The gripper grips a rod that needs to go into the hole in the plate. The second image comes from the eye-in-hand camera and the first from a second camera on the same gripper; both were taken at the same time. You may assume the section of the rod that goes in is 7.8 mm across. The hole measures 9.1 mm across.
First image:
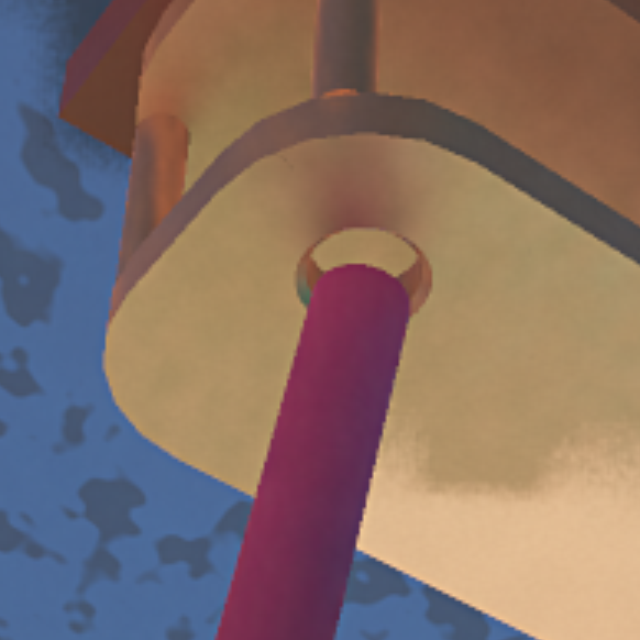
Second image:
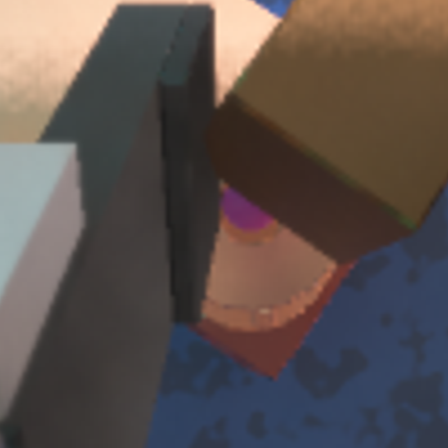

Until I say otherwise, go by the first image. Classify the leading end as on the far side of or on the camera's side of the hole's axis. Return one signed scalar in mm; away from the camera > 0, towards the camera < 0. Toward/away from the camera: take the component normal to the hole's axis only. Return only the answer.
0.4
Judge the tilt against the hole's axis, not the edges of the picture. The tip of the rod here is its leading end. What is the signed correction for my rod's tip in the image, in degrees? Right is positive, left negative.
-8.3°
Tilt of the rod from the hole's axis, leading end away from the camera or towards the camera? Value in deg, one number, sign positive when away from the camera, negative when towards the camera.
3.1
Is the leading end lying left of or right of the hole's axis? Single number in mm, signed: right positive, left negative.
-0.1
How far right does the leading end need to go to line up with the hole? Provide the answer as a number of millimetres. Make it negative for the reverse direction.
0.1
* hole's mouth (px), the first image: (363, 280)
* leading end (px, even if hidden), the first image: (362, 299)
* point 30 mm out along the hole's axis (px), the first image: (352, 583)
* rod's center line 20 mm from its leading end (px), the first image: (315, 482)
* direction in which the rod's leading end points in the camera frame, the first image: [0.22, -0.79, 0.58]
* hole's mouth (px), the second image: (249, 209)
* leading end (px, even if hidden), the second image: (249, 204)
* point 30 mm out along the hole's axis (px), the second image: (248, 161)
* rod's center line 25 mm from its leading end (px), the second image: (279, 175)
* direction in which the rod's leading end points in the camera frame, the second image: [-0.22, 0.25, 0.94]
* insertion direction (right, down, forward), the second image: [-0.07, 0.30, 0.95]
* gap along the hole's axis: 1.6 mm
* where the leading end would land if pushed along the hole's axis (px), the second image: (249, 206)
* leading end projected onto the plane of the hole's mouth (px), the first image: (362, 285)
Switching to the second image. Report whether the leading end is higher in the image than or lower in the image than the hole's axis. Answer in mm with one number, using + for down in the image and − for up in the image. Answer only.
-0.4
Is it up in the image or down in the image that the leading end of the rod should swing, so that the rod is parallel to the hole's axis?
down
